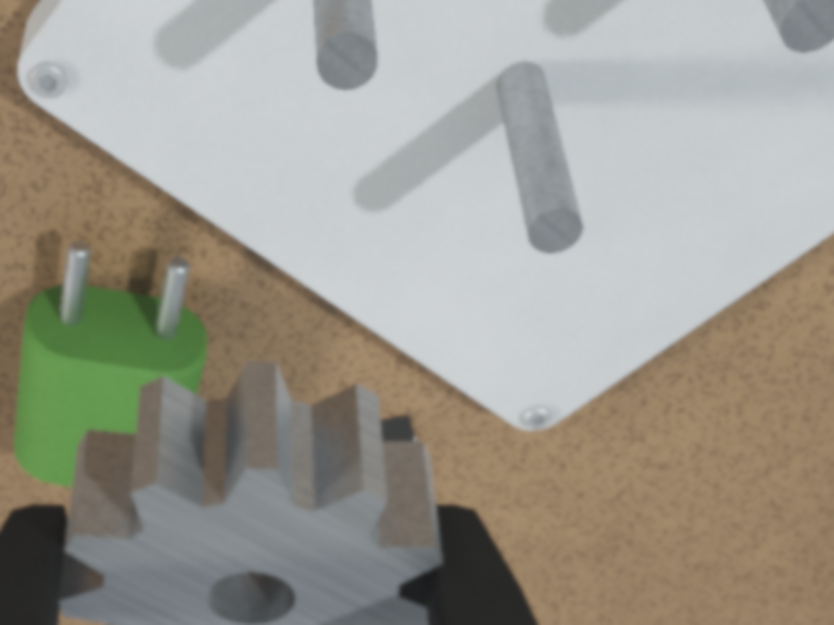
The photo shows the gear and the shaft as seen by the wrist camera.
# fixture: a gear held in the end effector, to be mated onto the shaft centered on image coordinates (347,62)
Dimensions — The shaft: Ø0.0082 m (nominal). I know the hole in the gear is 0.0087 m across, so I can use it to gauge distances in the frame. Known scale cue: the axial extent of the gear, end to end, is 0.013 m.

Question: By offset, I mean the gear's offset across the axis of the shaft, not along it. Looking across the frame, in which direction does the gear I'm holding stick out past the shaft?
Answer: To the left.
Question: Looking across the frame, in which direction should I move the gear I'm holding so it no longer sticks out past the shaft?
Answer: To the right.
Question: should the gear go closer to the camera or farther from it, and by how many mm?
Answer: closer to the camera, 9.9 mm
